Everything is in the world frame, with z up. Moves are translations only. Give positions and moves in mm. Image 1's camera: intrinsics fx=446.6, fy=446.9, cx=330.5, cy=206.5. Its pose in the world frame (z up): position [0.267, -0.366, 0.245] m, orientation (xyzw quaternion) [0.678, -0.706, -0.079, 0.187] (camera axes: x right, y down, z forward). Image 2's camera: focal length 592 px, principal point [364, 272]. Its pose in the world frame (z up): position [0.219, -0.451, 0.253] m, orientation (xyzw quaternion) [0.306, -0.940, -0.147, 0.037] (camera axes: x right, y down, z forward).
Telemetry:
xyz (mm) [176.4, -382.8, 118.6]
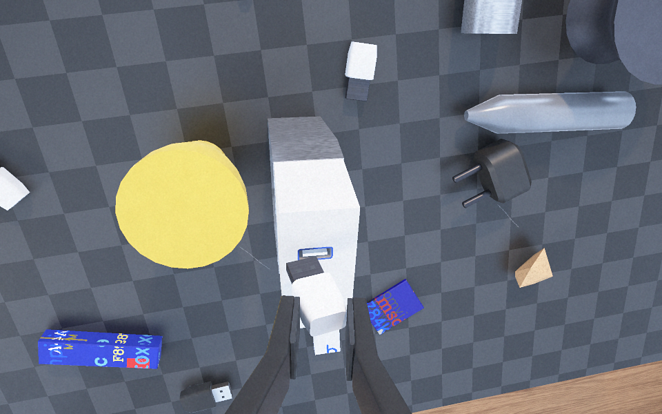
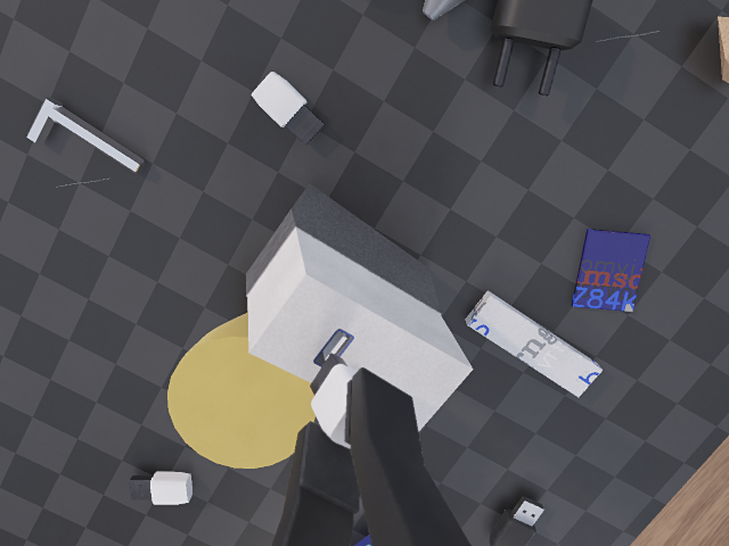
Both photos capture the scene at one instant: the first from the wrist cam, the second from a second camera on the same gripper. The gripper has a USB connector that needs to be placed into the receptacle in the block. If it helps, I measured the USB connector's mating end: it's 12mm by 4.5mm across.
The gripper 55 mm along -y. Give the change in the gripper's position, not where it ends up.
[0.0, -55.0, 0.0]
